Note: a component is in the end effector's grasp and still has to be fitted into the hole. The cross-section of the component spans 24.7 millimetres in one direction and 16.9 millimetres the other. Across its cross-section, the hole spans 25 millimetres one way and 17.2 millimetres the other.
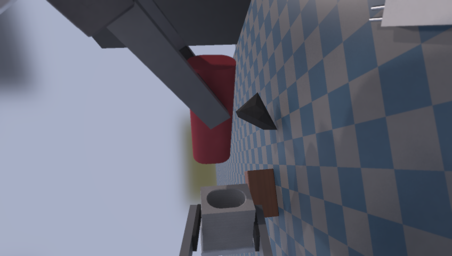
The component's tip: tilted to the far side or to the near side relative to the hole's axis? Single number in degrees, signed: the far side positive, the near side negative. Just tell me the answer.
13

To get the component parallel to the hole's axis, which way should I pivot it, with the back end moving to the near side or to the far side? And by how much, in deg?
13 deg to the far side

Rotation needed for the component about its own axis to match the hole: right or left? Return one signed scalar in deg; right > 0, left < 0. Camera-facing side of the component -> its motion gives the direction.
1

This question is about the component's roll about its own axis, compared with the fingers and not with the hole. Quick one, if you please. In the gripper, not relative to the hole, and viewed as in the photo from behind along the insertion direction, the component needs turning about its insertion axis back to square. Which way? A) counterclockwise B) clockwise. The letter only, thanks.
A

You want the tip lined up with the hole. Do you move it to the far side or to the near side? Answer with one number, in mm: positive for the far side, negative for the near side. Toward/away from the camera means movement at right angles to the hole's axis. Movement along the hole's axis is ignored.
-15.7

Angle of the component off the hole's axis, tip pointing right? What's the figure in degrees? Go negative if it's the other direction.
-1

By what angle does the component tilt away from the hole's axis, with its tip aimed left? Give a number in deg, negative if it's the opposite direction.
1
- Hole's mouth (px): [226, 197]
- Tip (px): [211, 154]
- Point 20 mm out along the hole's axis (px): [227, 172]
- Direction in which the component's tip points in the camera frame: [-0.03, 0.76, 0.65]
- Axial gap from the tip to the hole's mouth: 23.3 mm
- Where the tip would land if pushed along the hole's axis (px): [211, 182]
